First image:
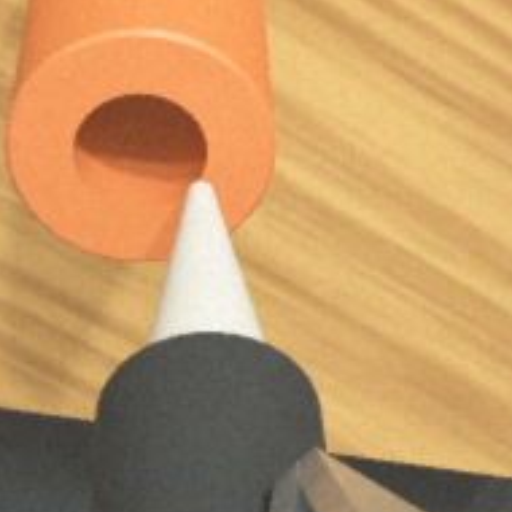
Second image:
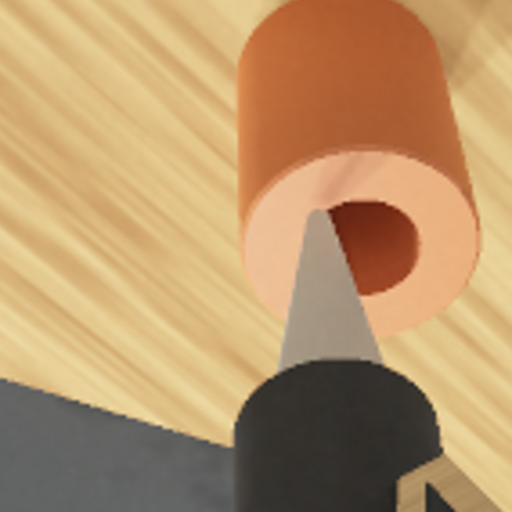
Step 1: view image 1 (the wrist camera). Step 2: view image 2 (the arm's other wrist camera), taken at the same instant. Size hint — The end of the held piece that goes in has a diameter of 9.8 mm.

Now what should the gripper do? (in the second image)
Move the held piece 3.3 mm to the right and 4.4 mm further from the camera. Then guide it straight in.
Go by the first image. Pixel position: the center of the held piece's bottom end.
[200, 192]
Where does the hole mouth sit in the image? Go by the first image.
[140, 152]
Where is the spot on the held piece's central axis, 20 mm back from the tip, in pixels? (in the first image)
[206, 356]
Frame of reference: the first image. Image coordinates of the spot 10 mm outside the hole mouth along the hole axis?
[136, 225]
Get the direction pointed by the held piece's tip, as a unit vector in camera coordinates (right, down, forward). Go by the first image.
[0.01, -0.50, 0.86]
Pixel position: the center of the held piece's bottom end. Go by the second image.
[318, 218]
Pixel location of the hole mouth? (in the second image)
[360, 249]
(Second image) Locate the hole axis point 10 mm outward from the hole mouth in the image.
[370, 323]
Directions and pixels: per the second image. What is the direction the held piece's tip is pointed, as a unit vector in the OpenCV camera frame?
[-0.01, -0.52, 0.85]
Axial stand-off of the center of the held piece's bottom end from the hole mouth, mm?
1.0 mm
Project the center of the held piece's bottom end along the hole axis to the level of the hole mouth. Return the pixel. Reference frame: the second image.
[317, 211]
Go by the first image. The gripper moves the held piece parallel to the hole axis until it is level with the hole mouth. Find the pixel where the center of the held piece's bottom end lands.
[200, 185]
